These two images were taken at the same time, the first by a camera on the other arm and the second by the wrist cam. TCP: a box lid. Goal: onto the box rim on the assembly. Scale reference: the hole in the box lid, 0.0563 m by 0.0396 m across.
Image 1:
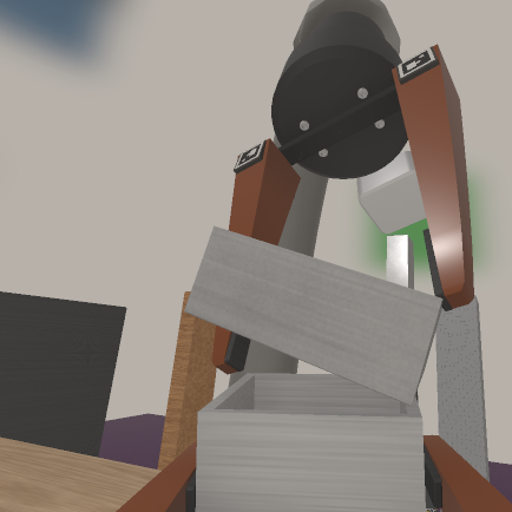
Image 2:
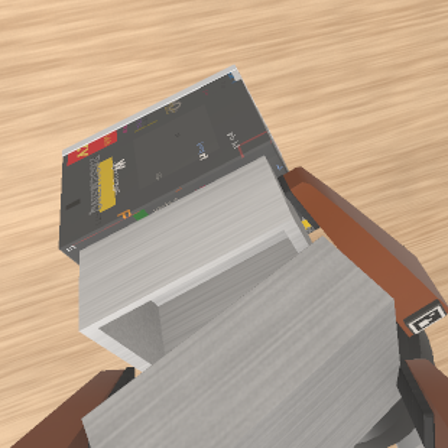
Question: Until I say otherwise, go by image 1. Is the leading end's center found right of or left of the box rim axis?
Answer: Left
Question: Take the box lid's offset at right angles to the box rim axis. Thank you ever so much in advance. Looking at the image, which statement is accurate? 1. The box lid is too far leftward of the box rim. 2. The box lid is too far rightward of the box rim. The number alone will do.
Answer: 1
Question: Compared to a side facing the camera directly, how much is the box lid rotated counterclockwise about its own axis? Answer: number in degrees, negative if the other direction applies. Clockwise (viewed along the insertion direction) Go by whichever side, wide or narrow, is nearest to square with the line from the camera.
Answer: -16
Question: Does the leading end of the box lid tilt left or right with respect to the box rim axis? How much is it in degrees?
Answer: Left, 18°
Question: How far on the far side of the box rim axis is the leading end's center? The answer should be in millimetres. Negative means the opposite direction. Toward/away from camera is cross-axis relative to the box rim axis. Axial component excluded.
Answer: -4
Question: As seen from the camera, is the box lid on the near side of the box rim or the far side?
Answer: near
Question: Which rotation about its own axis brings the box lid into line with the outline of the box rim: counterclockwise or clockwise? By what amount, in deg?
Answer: Counterclockwise, 11°
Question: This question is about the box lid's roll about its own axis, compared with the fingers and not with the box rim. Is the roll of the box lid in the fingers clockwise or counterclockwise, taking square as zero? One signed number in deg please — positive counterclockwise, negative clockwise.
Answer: 13
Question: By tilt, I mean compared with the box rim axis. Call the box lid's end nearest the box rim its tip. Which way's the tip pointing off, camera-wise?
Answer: Away from the camera.
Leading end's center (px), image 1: [315, 345]
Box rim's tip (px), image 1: [318, 391]
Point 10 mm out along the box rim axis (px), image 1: [317, 355]
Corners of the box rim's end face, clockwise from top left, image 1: [197, 412], [247, 373], [408, 375], [422, 417]
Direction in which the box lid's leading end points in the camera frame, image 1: [-0.30, 0.95, -0.09]
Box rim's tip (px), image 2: [221, 308]
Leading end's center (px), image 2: [239, 365]
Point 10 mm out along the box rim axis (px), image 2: [230, 344]
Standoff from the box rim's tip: 14 mm
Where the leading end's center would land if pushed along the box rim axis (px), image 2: [226, 314]
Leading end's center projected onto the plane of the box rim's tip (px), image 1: [315, 394]
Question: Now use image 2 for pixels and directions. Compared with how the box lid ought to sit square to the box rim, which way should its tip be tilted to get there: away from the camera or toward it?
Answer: Toward it
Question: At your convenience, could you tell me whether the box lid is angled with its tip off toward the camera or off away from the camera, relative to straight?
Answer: Away
